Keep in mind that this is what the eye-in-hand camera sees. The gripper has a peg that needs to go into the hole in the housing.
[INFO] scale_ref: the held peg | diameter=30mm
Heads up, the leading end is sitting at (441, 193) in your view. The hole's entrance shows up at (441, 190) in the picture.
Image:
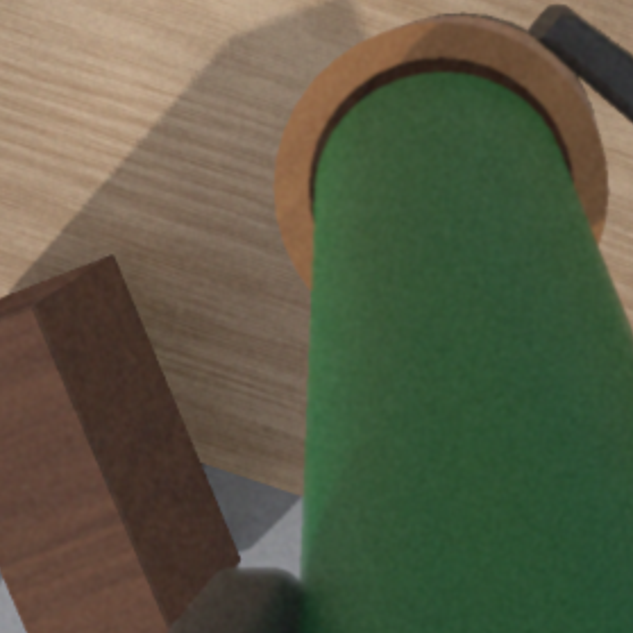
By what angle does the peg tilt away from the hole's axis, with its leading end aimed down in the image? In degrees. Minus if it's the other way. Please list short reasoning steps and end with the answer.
Leading end at (441, 193)
50 mm back along its center line: (472, 369)
If it were straight, that would be at (405, 264)
The difference has a component of 108.5 px down in the image
At about 10.79 px/mm, that's 108.5 / 10.79 = 10.1 mm
Its tail end leans asin(10.1 / 50) = 12° that way, so its leading end points up in the image
=> -12
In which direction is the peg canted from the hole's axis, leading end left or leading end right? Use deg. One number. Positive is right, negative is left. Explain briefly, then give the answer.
Leading end at (441, 193)
50 mm back along its center line: (472, 369)
If it were straight, that would be at (405, 264)
The difference has a component of 65.6 px right
At about 10.96 px/mm, that's 65.6 / 10.96 = 6.0 mm
Its tail end leans asin(6.0 / 50) = 7° that way, so its leading end points left
=> -7
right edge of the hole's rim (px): (574, 190)
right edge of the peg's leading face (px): (565, 188)
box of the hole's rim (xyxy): [308, 57, 573, 320]
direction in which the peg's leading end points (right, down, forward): [-0.12, -0.30, 0.95]
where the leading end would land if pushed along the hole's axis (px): (443, 189)
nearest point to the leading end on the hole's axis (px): (439, 193)
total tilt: 14°
